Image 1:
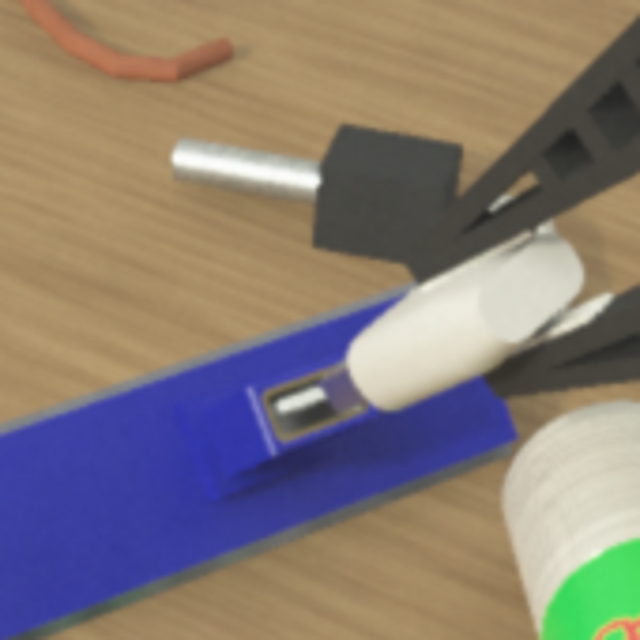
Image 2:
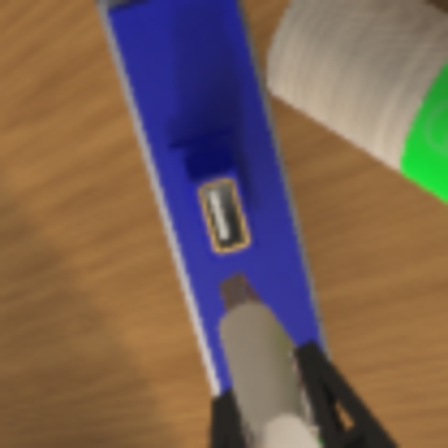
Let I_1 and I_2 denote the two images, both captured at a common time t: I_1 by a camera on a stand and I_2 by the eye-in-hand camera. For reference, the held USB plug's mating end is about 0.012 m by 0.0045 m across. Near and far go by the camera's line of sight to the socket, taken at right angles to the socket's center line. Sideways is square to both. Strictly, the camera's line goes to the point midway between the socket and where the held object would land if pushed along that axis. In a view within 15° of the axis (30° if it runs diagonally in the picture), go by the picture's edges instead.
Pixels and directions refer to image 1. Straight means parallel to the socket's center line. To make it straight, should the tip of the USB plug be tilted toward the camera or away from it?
The tip should be tilted 6° toward the camera.
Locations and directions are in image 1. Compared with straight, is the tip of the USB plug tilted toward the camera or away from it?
The tip is tilted 6° away from the camera.
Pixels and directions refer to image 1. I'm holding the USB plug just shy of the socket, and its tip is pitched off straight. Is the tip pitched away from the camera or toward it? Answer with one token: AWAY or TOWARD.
AWAY
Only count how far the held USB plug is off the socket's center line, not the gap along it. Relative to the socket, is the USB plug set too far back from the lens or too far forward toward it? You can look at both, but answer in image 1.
Too far forward toward the lens, 6 mm.
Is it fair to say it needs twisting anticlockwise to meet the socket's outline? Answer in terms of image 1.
No
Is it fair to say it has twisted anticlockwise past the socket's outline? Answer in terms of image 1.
Yes
